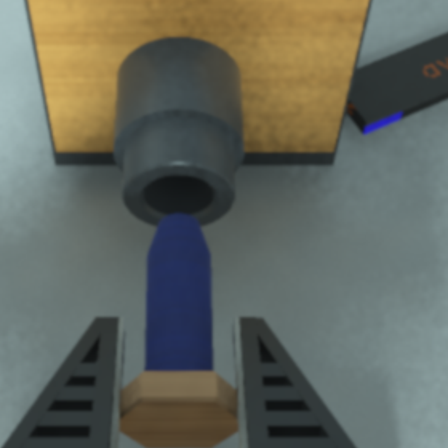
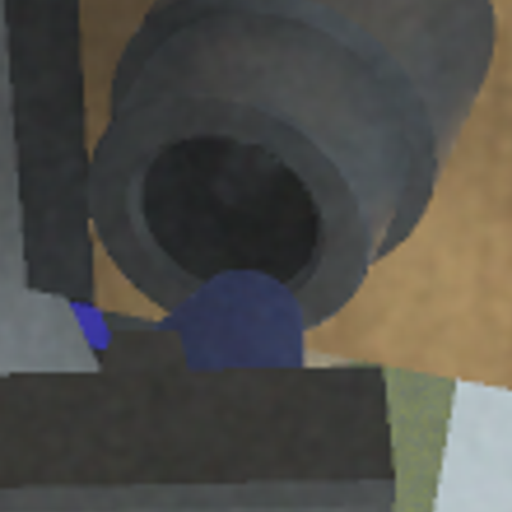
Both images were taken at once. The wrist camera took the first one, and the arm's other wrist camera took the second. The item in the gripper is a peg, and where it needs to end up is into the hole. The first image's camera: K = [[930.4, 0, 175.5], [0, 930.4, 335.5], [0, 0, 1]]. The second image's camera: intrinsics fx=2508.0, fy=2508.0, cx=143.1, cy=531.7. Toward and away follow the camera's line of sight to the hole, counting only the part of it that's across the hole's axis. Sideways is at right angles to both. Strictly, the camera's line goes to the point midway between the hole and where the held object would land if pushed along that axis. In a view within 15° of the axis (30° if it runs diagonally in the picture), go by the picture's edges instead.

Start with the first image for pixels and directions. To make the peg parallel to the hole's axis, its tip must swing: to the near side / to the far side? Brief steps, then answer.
Tip at (179, 226)
30 mm back along its center line: (178, 375)
If it were straight, that would be at (178, 378)
The difference has a component of 2.6 px to the near side
At about 2.56 px/mm, that's 2.6 / 2.56 = 1.0 mm
Its back end leans asin(1.0 / 30) = 2° that way, so its tip points to the far side
So: Near side
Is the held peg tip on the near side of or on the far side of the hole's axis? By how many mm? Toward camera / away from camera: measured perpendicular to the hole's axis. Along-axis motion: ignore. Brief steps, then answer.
The first image: tip at (179, 226), hole at (178, 198)
The second image: tip at (250, 314), hole at (225, 221)
Let g be the gap along the axis, d the offset away from the first image's camera, and s the offset to the right in the first image
s ≈ 0.0 mm
In the first image it looks 4.9 mm out along the axis: 0.81 g + 0.58 d = 4.9
In the second image it looks 4.6 mm across the axis (right is positive): -0.92 d + 0.4 s = 4.6
Solving: g = 9.6 mm, d = -5.0 mm
So: Near side, 5.0 mm
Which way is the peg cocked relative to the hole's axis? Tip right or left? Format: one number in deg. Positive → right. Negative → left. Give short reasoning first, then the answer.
Tip at (179, 226)
30 mm back along its center line: (178, 375)
If it were straight, that would be at (178, 378)
The difference has a component of 0.0 px right
At about 6.08 px/mm, that's 0.0 / 6.08 = 0.0 mm
Its back end leans asin(0.0 / 30) = 0° that way
So: 0
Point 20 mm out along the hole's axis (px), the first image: (178, 290)
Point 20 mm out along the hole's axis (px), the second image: (131, 393)
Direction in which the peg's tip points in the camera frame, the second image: [0.30, -0.66, 0.69]
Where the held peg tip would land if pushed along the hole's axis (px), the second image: (291, 234)
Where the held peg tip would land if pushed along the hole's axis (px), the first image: (179, 183)
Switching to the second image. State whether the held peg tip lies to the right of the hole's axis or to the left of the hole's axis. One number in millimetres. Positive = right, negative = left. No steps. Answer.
+4.6
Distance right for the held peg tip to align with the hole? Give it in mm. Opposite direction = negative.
-4.6
